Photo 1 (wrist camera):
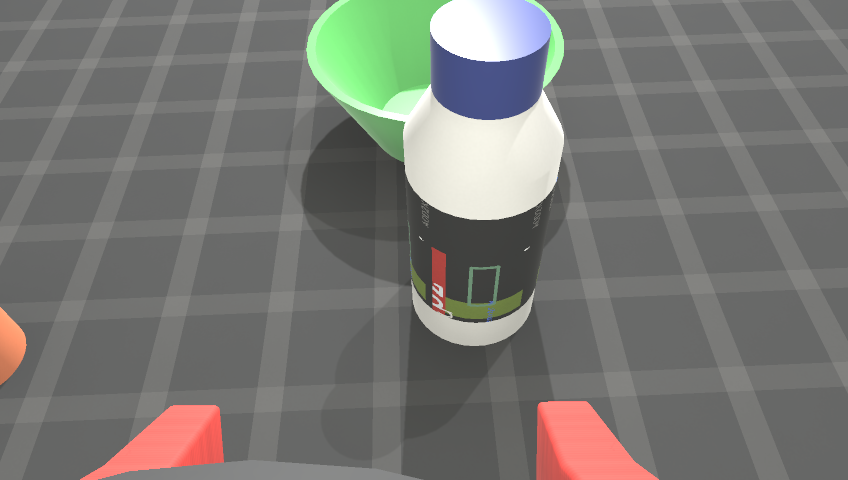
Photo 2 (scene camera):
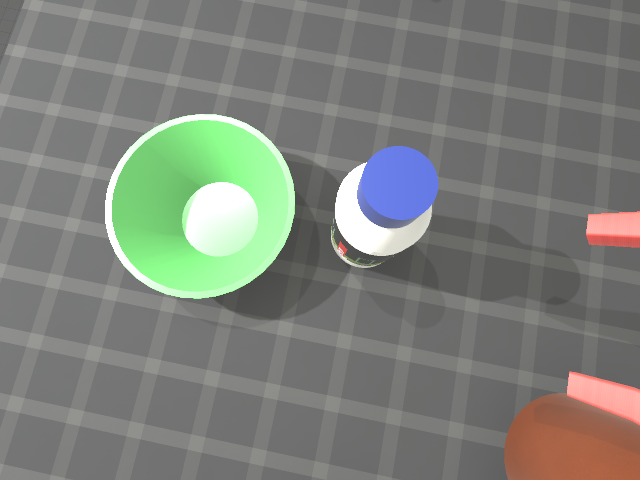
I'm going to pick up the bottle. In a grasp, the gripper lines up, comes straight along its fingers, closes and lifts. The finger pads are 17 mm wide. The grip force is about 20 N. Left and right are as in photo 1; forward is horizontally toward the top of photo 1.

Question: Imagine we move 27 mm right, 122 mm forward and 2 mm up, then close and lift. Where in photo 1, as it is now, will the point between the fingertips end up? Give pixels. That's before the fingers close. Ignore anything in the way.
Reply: (488, 40)

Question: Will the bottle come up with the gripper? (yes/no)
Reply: yes
